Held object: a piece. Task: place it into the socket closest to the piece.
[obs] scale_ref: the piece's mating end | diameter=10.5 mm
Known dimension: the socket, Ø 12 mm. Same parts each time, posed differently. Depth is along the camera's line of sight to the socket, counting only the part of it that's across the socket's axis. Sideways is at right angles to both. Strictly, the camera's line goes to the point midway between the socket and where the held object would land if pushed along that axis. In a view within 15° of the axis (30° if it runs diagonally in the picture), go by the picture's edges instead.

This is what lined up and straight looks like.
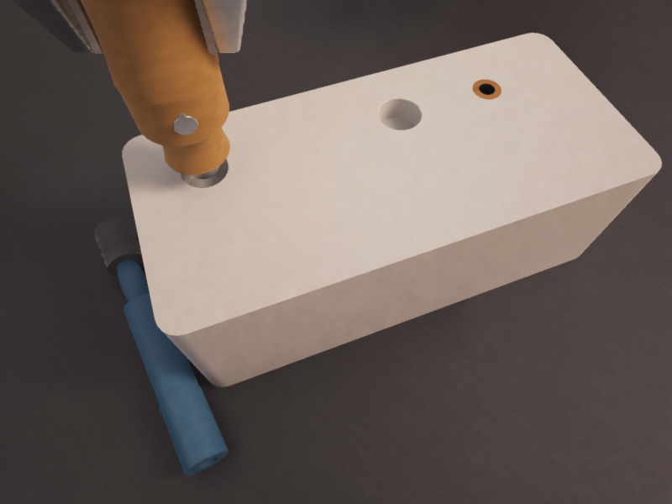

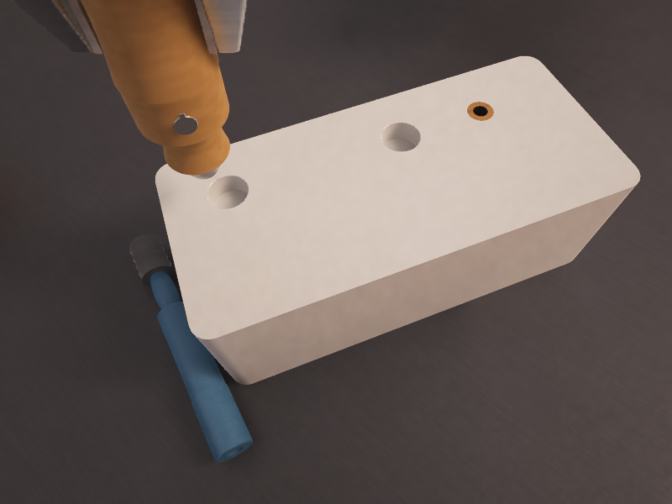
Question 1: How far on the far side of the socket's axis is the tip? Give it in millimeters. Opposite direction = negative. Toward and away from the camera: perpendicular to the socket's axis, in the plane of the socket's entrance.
-3
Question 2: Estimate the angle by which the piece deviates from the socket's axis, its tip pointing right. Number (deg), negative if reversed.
-2

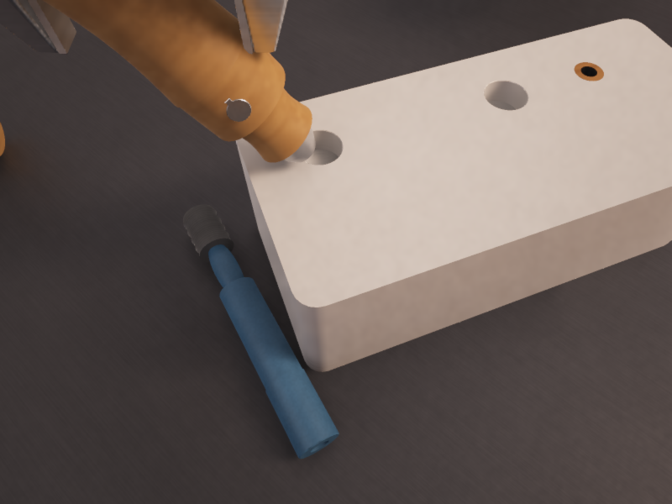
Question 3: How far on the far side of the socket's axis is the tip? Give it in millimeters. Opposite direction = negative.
-4
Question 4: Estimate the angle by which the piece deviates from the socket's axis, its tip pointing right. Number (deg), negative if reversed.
+35

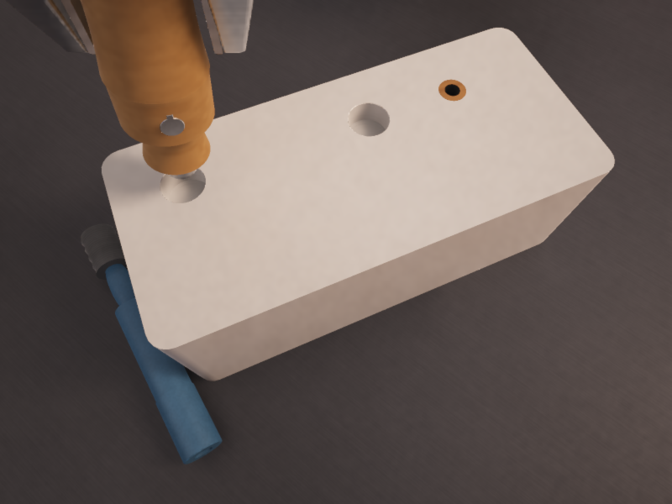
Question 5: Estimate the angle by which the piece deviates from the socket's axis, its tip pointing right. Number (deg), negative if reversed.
-8

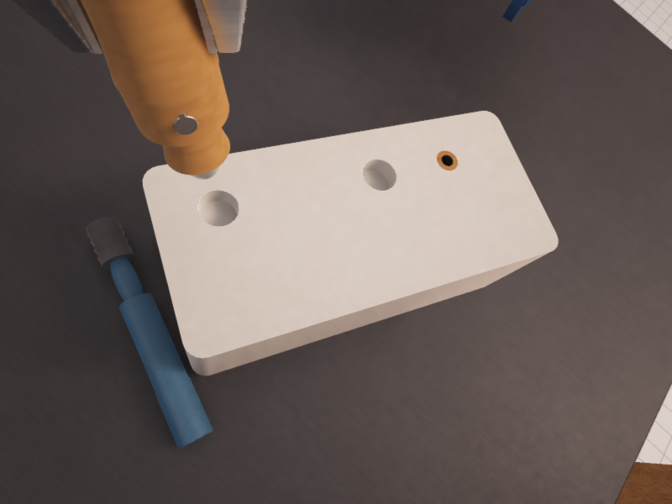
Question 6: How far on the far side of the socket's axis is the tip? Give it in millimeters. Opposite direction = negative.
0
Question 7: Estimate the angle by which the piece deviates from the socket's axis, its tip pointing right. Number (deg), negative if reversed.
+13

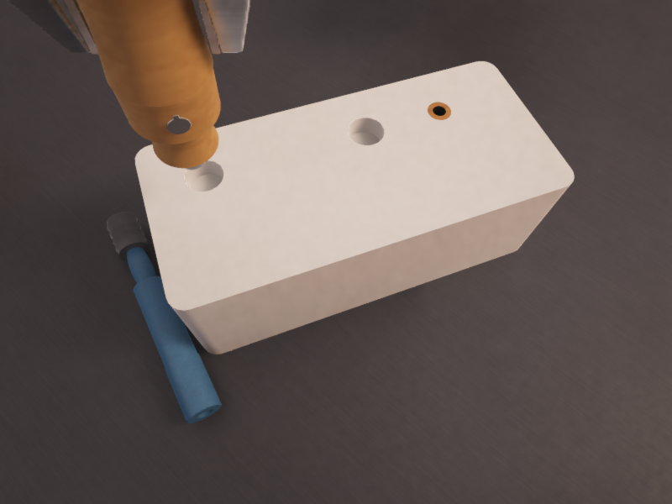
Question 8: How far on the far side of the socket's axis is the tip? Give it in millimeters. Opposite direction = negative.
-12
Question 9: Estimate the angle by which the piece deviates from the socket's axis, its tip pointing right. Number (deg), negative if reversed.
-1

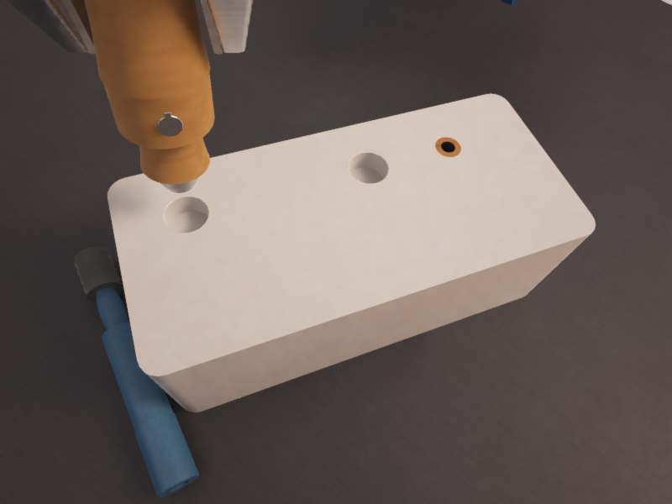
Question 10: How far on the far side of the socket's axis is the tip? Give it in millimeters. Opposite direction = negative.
-1
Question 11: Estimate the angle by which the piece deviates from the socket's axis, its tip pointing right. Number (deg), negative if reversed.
-5

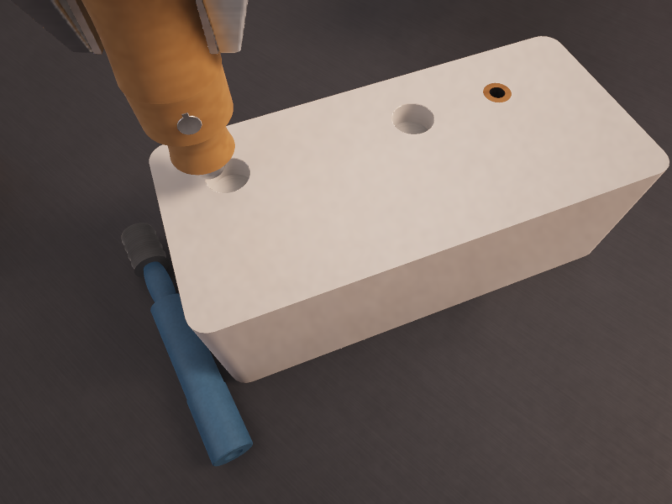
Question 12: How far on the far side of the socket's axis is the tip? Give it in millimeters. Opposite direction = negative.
-1
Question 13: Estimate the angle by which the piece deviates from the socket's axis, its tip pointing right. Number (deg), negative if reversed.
0
